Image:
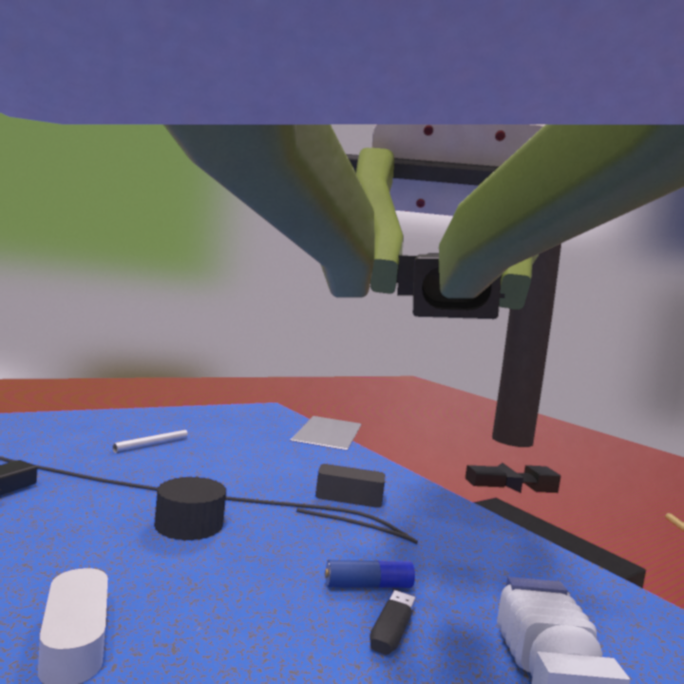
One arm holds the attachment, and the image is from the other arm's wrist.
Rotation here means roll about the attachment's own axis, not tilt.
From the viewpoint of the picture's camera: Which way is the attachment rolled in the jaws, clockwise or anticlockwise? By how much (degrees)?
anticlockwise, 5 degrees
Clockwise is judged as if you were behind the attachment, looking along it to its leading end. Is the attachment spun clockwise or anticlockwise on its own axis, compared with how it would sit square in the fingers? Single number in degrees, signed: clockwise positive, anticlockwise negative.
+5
